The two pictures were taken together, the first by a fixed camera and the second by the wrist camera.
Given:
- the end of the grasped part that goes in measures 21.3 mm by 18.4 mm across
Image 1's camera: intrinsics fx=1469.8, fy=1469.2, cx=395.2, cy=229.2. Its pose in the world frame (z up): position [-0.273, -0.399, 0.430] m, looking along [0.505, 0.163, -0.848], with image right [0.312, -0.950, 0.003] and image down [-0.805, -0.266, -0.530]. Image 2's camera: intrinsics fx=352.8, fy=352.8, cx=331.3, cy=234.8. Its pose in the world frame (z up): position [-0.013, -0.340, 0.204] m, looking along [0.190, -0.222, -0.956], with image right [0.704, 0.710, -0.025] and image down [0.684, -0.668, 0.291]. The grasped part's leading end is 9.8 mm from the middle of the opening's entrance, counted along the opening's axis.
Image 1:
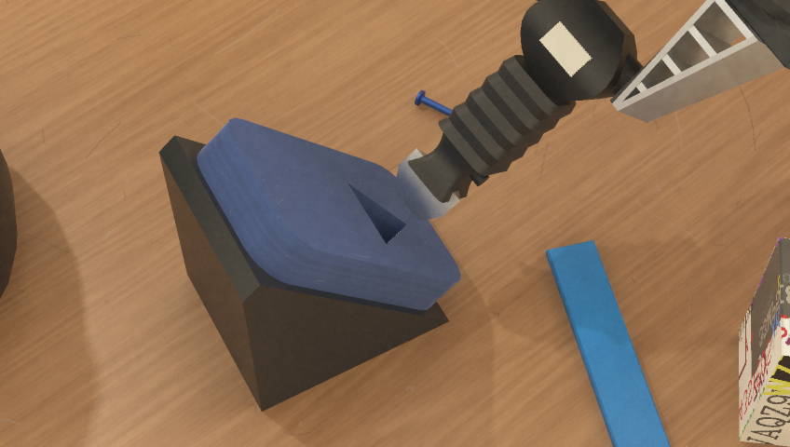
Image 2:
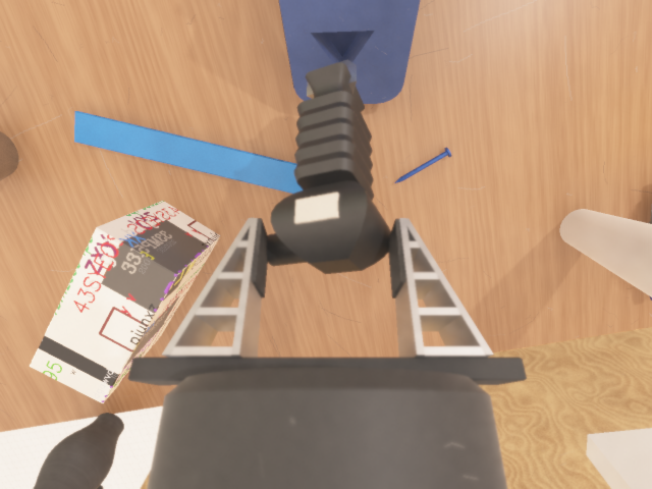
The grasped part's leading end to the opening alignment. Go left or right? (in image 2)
Right
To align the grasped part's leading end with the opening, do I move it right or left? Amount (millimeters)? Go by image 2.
2.6 mm right
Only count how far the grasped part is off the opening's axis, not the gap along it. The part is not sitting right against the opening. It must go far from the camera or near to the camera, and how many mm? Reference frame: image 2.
Near to the camera, by 2.8 mm.
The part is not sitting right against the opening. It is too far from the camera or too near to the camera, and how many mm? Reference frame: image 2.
Too far from the camera, by 2.8 mm.
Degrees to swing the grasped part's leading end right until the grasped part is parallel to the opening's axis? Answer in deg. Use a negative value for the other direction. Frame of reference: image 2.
-1
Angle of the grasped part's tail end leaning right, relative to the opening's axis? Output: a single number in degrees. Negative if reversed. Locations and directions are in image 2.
-1
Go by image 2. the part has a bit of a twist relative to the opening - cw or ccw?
ccw
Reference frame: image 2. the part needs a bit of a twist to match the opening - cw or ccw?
cw
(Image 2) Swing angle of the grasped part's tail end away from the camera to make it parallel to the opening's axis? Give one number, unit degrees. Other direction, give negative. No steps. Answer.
-1
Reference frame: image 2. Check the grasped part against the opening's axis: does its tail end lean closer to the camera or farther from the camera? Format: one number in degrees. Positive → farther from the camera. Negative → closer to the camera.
1
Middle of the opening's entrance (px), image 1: (380, 217)
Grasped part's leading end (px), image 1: (410, 204)
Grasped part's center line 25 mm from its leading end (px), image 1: (466, 152)
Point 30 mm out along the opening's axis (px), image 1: (445, 154)
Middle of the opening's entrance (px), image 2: (342, 47)
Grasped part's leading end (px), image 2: (336, 70)
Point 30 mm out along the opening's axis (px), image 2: (343, 102)
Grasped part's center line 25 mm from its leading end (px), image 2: (336, 118)
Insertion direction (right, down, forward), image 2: [0.00, -0.92, 0.39]
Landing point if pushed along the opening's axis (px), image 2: (336, 53)
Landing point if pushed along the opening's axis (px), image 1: (389, 224)
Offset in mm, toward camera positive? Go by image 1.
-1.1 mm
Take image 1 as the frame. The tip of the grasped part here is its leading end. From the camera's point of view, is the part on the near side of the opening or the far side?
The far side.
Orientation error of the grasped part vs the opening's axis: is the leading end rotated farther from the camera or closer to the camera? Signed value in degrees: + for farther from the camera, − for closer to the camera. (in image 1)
-1
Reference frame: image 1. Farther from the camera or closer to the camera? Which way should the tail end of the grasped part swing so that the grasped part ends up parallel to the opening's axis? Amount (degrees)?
1° closer
